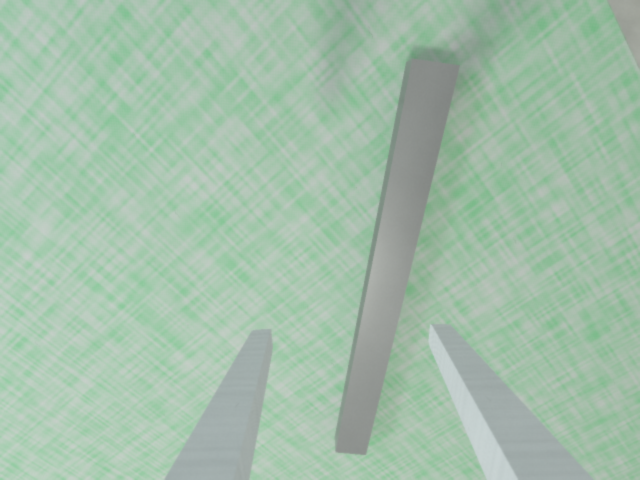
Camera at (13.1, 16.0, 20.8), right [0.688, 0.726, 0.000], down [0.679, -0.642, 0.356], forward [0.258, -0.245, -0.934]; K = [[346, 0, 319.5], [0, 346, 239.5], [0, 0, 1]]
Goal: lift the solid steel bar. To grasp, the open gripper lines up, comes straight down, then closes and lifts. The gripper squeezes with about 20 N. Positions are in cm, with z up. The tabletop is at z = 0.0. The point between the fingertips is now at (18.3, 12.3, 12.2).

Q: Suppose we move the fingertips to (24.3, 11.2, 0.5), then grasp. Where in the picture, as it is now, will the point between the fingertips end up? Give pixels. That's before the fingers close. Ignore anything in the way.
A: (382, 291)

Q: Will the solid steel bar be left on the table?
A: No

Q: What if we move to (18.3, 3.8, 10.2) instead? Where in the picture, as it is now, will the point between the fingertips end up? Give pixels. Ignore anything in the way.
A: (191, 424)

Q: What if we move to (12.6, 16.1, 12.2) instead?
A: (309, 86)

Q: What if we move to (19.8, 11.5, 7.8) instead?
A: (351, 306)

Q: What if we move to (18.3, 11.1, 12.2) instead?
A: (321, 357)

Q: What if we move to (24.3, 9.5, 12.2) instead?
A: (401, 479)

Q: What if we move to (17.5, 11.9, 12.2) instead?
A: (323, 325)

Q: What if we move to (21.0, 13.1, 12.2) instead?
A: (426, 372)
